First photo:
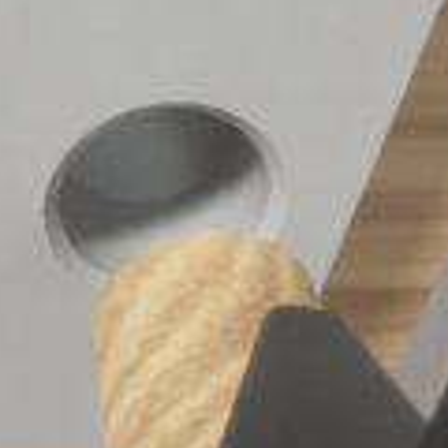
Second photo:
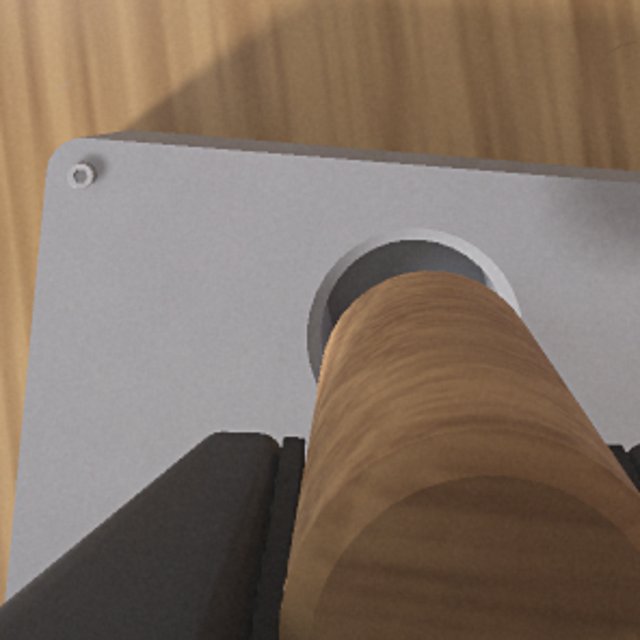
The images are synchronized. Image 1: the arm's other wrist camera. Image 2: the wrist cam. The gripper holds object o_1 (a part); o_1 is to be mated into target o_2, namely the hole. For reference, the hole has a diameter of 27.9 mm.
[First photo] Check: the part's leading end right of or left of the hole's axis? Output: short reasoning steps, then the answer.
Tip at [202, 312], hole at [167, 209]
Gap along the axis ≈ 20.0 mm
Pushed straight in, it lands at [177, 213]
Its miss has a component of 8.4 px right
Scale that way ≈ 7.74 px/mm
Offset = 8.4 / 7.74 = 1.1 mm
Answer: Right

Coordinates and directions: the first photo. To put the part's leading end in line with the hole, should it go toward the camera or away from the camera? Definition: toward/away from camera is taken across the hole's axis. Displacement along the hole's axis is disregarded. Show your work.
The first photo: tip at [202, 312], hole at [167, 209]
The second photo: tip at [429, 376], hole at [415, 337]
Let g be the gap along the axis, d the offset away from the first photo's camera, and s the offset to the right in the first photo
s ≈ 1.1 mm
In the first photo it looks 12.6 mm out along the axis: 0.59 g + 0.81 d = 12.6
In the second photo it looks 0.8 mm across the axis (right is positive): 0.98 d - 0.18 s = 0.8
Solving: g = 20.0 mm, d = 1.0 mm
Answer: Toward
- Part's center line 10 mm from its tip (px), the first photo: [217, 371]
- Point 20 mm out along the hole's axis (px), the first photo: [191, 308]
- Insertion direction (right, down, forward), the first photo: [-0.19, -0.68, 0.70]
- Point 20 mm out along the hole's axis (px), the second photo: [424, 387]
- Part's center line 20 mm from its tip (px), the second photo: [445, 449]
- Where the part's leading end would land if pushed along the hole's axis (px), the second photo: [418, 328]

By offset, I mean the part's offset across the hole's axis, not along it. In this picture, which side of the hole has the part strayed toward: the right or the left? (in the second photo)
It has strayed toward the right.

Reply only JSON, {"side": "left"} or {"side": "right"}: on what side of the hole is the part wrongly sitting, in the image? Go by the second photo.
{"side": "right"}
